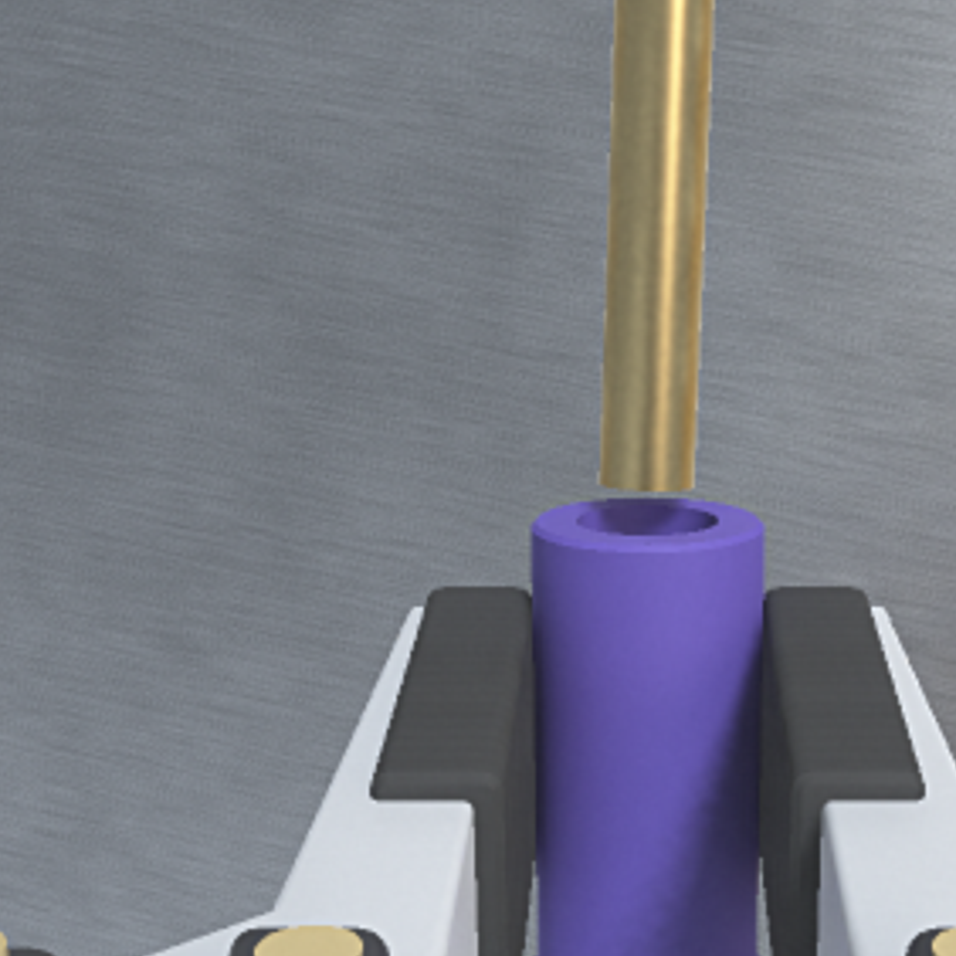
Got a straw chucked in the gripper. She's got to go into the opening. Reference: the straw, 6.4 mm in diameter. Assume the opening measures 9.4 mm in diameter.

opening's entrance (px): (647, 520)
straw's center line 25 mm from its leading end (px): (661, 93)
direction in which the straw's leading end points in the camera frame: [-0.04, 0.97, 0.24]
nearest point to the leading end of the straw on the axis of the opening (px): (647, 495)
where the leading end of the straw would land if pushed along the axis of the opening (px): (646, 509)
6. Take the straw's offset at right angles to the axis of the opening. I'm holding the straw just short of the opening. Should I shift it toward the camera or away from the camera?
I should shift it toward the camera.
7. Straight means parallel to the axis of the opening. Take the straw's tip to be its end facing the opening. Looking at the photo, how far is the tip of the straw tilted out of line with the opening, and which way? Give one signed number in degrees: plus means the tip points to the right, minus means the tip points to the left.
-2.1°
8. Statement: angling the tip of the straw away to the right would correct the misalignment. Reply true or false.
true
